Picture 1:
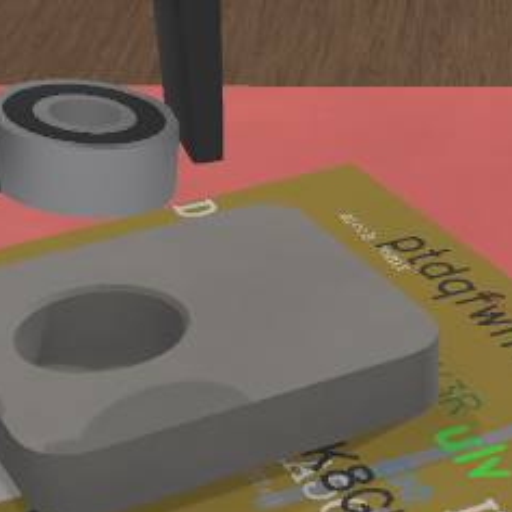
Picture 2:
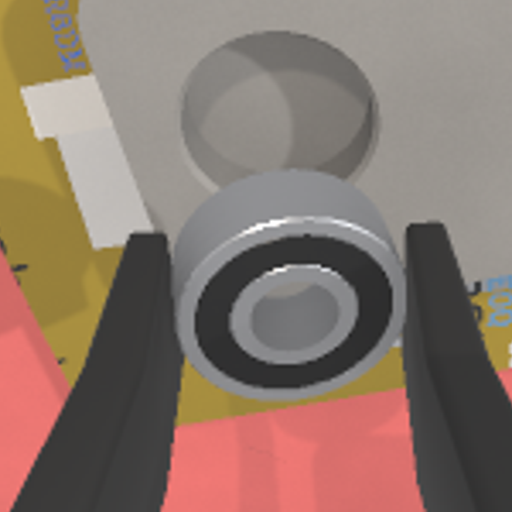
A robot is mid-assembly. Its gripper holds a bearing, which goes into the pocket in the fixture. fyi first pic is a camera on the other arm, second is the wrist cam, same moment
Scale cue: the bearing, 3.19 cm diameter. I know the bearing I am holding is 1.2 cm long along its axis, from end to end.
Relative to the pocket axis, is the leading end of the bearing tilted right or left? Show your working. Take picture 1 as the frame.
Leading end at (83, 179)
10 mm back along its center line: (84, 122)
If it were straight, that would be at (75, 122)
The difference has a component of 9.8 px right
At about 5.98 px/mm, that's 9.8 / 5.98 = 1.6 mm
Its back end leans asin(1.6 / 10) = 9° that way, so its leading end points left
Answer: Left

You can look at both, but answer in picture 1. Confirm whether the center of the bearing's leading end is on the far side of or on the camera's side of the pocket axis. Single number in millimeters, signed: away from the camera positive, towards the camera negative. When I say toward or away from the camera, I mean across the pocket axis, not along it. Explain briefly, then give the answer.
Picture 1: leading end at (83, 179), pocket at (98, 326)
Picture 2: leading end at (281, 264), pocket at (277, 126)
Let g be the gap along the axis, d the offset away from picture 1's camera, and s the offset to the right in picture 1
s ≈ 1.4 mm
In picture 1 it looks 25.0 mm out along the axis: 0.88 g + 0.47 d = 25.0
In picture 2 it looks 19.5 mm out along the axis: 0.48 g - 0.88 d + 0.02 s = 19.5
Solving: g = 31.2 mm, d = -5.1 mm
Answer: -5.1
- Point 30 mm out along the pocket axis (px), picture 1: (74, 173)
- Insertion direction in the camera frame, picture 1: [0.01, 0.77, 0.64]
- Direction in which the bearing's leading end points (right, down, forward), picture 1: [-0.15, 0.78, 0.61]
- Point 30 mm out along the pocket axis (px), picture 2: (273, 229)
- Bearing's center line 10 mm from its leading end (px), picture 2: (293, 309)
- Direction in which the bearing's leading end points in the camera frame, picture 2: [-0.14, -0.62, 0.77]
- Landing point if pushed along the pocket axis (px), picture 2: (283, 154)
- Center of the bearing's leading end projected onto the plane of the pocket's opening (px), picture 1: (108, 338)
